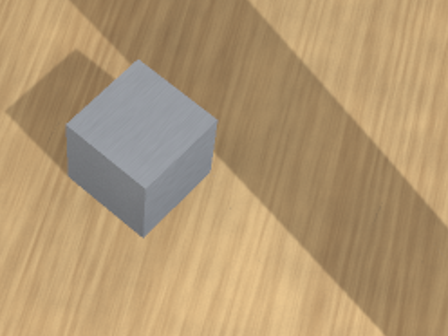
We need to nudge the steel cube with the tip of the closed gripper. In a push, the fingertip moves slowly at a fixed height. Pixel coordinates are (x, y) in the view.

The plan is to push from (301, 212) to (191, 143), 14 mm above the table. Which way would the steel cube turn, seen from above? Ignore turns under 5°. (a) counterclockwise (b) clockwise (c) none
a
